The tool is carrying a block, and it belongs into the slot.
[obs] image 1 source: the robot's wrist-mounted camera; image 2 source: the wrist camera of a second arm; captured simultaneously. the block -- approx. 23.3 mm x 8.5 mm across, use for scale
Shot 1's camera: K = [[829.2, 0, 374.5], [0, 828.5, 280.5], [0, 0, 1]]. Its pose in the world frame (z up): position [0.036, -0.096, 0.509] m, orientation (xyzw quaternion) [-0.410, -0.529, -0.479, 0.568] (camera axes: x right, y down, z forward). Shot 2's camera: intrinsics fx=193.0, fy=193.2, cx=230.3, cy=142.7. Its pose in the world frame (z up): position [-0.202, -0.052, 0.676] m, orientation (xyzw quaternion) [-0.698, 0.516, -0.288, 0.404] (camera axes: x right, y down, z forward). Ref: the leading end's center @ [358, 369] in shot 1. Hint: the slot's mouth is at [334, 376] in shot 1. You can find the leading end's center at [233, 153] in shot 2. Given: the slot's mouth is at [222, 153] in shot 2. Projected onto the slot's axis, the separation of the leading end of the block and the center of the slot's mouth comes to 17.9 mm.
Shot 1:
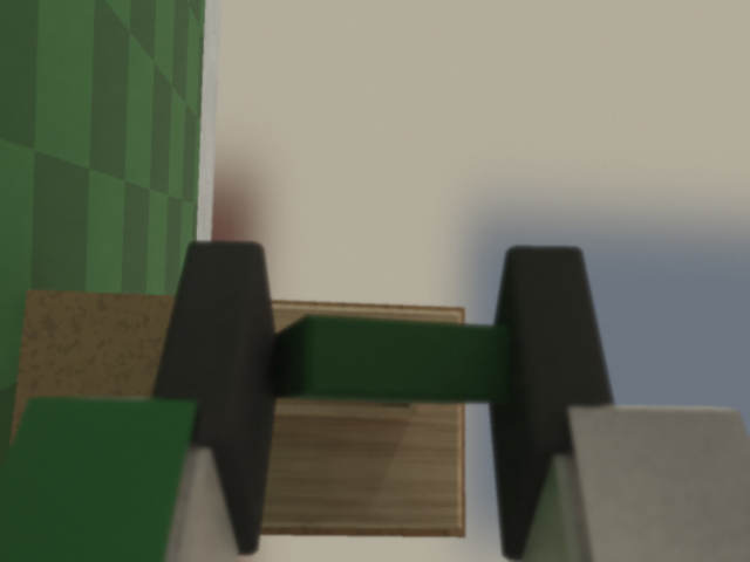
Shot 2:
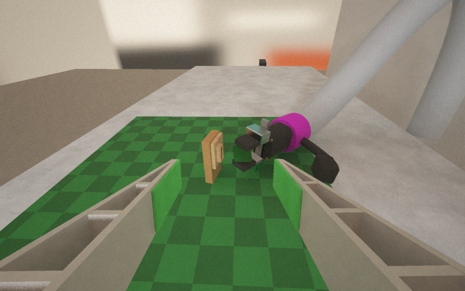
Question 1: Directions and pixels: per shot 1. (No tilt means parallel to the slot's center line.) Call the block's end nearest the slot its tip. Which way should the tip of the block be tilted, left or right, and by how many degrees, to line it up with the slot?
Right, 8 degrees
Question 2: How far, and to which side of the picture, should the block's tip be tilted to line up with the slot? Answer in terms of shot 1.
8° to the right
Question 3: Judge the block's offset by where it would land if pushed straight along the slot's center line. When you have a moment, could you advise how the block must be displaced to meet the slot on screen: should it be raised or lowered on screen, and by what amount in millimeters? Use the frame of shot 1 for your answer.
Raised, 1 mm
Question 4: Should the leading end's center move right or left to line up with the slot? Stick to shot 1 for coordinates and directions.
left
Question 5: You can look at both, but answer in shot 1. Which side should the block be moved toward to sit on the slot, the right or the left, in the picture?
left
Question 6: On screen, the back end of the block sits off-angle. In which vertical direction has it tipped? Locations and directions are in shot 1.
Down
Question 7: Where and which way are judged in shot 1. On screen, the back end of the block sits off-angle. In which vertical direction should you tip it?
Up
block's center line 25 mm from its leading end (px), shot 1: [413, 359]
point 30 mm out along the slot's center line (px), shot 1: [350, 353]
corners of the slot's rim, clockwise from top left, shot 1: [259, 344], [410, 349], [409, 407], [256, 403]
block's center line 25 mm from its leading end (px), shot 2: [250, 153]
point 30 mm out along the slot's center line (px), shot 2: [241, 156]
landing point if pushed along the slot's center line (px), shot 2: [222, 151]
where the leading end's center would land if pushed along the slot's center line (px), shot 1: [347, 381]
